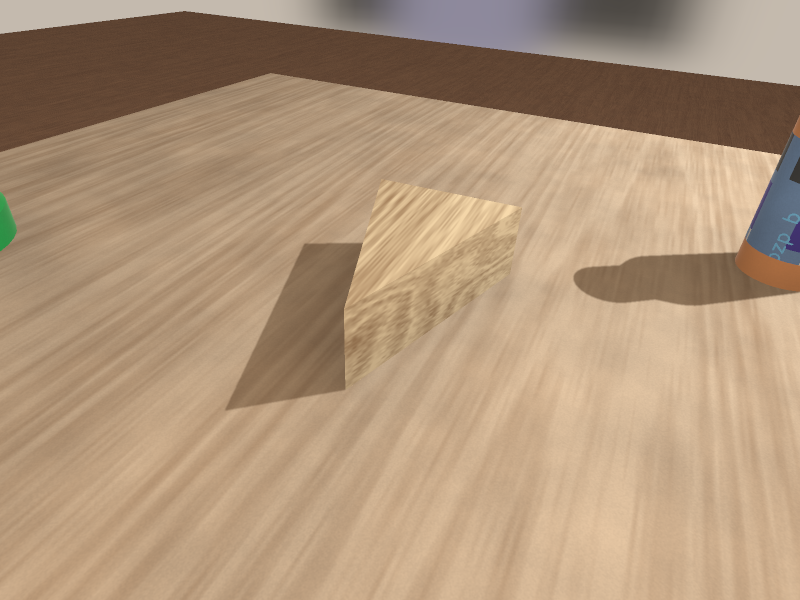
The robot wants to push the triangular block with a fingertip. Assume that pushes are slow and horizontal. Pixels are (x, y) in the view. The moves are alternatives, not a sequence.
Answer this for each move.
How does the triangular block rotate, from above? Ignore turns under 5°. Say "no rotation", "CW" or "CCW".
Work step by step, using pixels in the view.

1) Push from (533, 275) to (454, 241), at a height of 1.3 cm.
Center of mass: (419, 258)
Looking along the push, its line passes 3.5 cm right of the center of mass.
Pushing on the right turns it counterclockwise.
Answer: CCW

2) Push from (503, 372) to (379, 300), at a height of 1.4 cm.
Center of mass: (419, 258)
Looking along the push, its line passes 3.4 cm left of the center of mass.
Pushing on the left turns it clockwise.
Answer: CW
